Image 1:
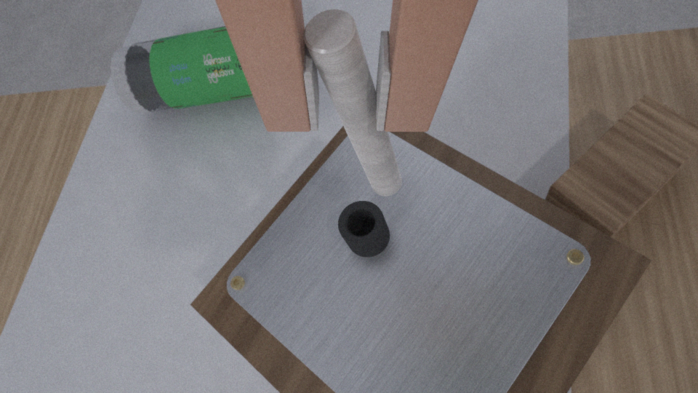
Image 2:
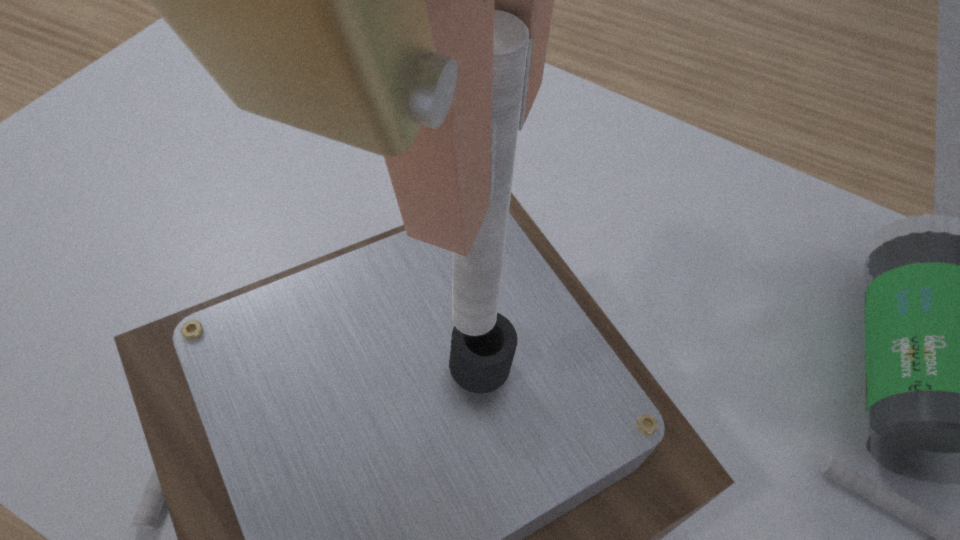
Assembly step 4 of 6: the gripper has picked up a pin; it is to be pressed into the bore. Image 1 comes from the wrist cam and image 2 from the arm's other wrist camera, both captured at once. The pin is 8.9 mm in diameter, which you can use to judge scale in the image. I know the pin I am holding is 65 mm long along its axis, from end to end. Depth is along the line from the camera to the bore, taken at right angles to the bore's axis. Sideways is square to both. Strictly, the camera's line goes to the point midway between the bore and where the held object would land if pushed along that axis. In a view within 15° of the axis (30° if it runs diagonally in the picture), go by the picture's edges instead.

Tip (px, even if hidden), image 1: (386, 182)
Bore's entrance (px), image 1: (360, 221)
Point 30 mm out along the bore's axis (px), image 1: (341, 185)
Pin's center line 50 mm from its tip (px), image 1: (348, 81)
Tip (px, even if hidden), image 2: (474, 317)
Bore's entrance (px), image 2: (484, 337)
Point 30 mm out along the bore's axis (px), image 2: (497, 267)
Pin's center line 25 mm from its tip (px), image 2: (479, 238)
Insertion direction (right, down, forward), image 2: [-0.08, 0.57, 0.82]
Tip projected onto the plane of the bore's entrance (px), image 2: (464, 382)
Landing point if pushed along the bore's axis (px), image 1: (398, 219)
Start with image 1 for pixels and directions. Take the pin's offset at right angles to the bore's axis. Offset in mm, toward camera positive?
4.8 mm
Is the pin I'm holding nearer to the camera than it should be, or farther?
It's nearer than it should be.
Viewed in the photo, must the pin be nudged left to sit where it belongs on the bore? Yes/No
Yes
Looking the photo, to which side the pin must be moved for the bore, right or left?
Left
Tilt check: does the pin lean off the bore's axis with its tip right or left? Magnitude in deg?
Right, 1°
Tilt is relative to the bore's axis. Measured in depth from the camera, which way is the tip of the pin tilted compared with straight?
Away from the camera
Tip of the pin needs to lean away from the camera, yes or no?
No
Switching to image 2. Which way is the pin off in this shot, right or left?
It's off to the left.
